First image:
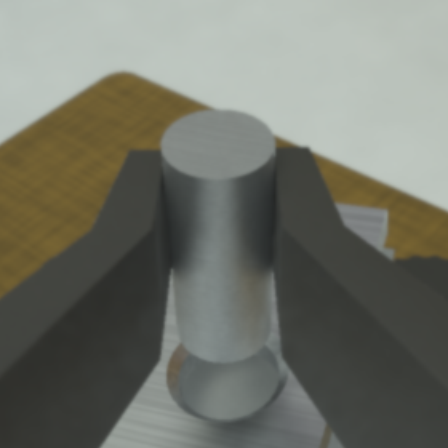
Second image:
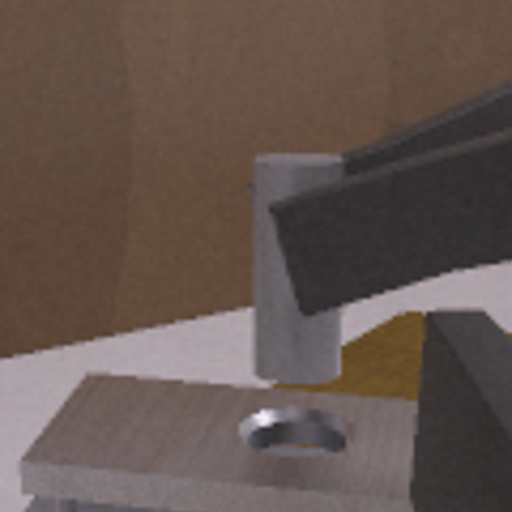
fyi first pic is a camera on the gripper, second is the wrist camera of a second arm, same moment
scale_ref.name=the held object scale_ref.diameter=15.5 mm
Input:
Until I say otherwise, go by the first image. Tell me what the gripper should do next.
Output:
Tilt the held object's top 6.0° left, pivoting on its leading end. Move the held object 0.9 mm left. Then guide it straight in.
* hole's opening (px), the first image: (227, 368)
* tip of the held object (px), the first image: (223, 324)
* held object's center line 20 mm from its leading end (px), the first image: (221, 236)
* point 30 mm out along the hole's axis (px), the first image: (202, 244)
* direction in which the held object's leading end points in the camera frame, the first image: [0.02, 0.78, 0.63]
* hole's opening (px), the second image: (297, 431)
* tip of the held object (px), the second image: (297, 371)
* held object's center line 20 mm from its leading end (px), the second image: (298, 260)
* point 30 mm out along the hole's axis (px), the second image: (303, 271)
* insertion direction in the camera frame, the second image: [0.03, 0.94, 0.35]
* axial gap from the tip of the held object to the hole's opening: 11.2 mm
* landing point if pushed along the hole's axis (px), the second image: (295, 429)
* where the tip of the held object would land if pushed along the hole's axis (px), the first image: (232, 366)
